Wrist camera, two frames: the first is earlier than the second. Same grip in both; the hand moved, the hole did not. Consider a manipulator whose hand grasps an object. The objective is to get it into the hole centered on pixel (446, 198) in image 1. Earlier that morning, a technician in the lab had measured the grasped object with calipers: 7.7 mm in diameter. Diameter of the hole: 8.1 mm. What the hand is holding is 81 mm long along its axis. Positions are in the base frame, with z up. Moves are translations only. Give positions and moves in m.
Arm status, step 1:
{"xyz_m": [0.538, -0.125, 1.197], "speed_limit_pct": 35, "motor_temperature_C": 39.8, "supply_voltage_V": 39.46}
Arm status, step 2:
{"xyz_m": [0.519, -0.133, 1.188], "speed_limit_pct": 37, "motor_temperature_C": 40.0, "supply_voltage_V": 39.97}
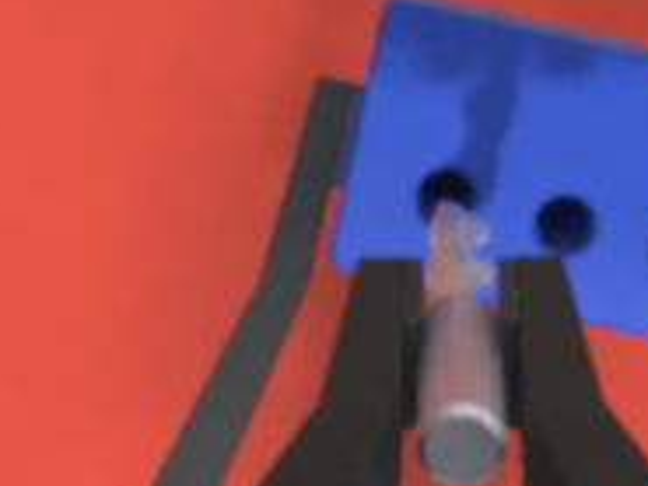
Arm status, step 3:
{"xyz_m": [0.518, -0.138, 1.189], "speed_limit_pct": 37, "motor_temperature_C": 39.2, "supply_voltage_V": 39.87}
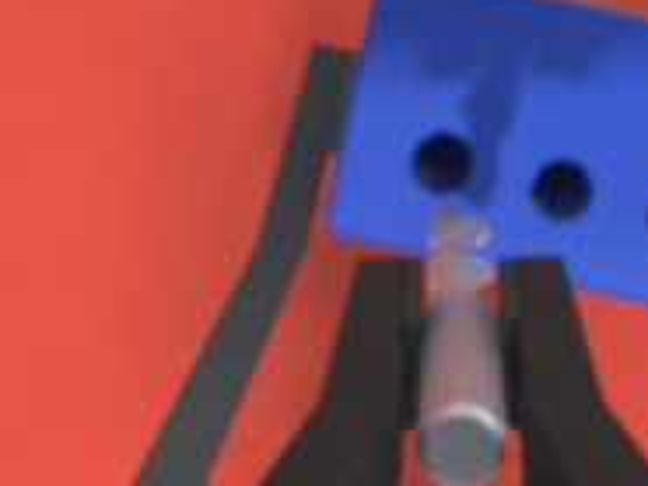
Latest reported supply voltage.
39.87 V
